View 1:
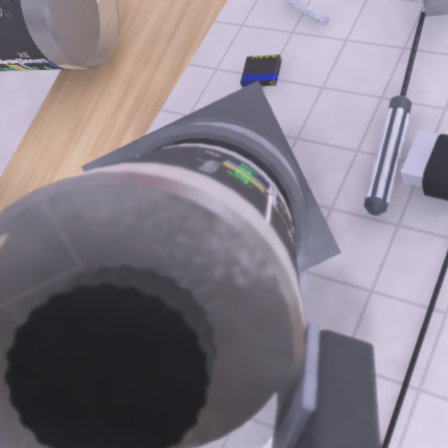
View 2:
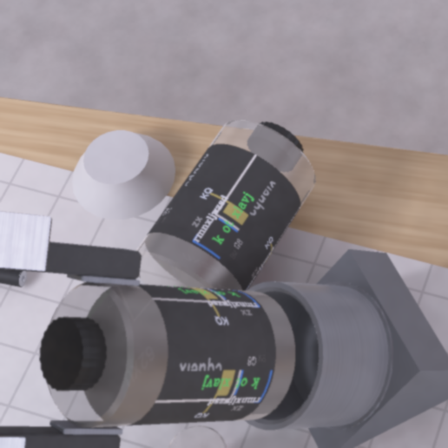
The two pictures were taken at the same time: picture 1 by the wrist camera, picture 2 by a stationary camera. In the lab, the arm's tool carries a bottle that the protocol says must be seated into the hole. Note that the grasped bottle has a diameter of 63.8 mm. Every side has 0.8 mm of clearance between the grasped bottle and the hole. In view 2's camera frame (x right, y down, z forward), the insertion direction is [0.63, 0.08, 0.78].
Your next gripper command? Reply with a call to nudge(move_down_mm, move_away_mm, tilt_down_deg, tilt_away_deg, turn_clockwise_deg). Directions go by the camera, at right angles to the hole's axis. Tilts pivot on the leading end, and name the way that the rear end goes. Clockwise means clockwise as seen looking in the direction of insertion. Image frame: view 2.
nudge(0.0, -0.4, 0, 0, 0)
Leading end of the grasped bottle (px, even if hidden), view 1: (198, 240)
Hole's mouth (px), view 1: (202, 232)
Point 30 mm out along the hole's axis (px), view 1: (190, 251)
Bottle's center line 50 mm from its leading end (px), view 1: (173, 278)
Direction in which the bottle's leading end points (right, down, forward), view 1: [-0.10, -0.21, 0.97]
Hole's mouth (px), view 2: (269, 355)
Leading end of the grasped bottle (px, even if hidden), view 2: (252, 355)
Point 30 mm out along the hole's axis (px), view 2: (224, 355)
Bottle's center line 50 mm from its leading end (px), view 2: (174, 354)
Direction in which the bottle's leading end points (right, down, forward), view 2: [0.63, 0.09, 0.77]
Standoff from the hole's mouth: 11 mm
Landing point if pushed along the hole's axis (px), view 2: (268, 355)
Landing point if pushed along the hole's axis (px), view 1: (201, 234)

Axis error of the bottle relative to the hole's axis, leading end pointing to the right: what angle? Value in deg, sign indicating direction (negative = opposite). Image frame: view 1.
+0.4
